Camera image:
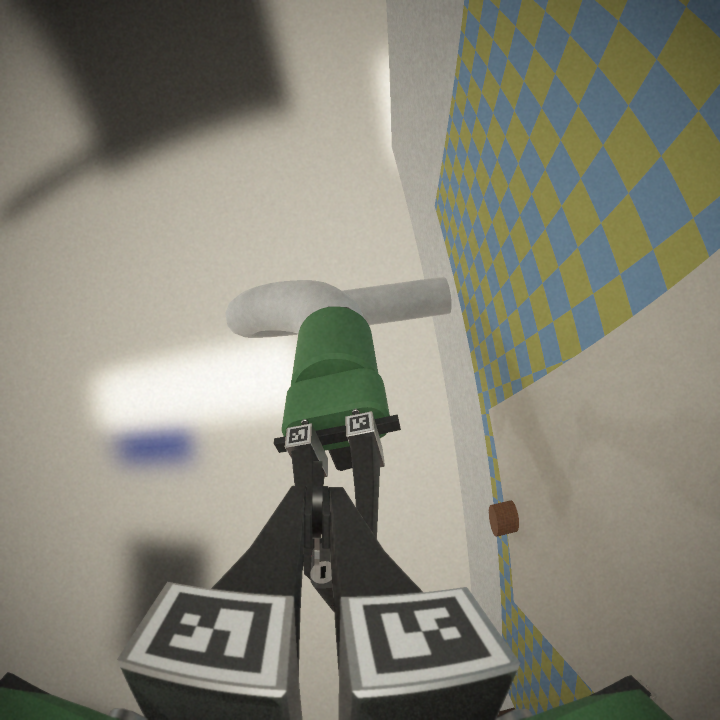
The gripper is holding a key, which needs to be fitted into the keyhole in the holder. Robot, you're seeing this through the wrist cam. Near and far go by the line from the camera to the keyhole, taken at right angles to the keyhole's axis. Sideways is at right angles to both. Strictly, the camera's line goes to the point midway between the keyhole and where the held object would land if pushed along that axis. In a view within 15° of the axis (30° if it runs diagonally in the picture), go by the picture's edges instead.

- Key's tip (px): (317, 563)
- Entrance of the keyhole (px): (323, 572)
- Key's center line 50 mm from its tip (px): (317, 489)
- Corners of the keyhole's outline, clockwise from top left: (320, 566), (326, 565), (325, 578), (320, 578)
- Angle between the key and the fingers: 62°
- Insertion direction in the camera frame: [0.23, 0.86, 0.45]
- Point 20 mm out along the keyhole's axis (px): (308, 549)
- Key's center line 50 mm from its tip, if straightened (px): (271, 489)
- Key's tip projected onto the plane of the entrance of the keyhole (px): (324, 575)
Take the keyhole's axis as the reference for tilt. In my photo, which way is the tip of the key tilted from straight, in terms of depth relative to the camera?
Away from the camera
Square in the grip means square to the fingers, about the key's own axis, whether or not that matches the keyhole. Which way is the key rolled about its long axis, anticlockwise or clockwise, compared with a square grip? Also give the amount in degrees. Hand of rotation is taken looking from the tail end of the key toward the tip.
0°
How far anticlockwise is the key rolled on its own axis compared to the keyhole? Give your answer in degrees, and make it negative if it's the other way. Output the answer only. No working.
3
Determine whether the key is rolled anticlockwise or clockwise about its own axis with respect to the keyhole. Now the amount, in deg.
Anticlockwise, 3°
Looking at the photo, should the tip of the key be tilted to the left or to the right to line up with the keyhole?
To the right.
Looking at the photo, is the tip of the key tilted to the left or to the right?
To the left.
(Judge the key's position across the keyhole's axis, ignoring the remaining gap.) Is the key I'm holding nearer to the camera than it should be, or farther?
It's nearer than it should be.
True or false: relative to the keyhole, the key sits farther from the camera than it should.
False
